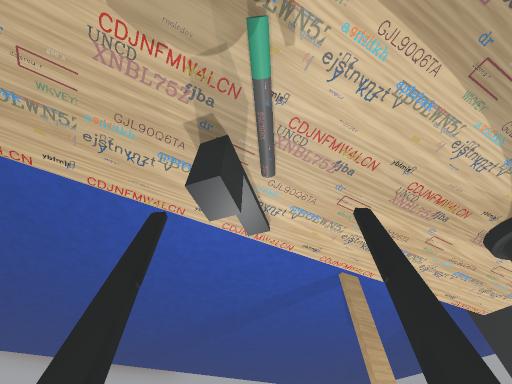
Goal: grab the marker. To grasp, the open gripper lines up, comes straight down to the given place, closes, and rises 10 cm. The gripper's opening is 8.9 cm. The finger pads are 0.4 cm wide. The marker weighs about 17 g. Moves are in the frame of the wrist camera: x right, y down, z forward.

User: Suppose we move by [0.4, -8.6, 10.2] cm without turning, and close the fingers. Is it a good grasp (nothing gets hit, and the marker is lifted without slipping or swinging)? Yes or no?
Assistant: Yes
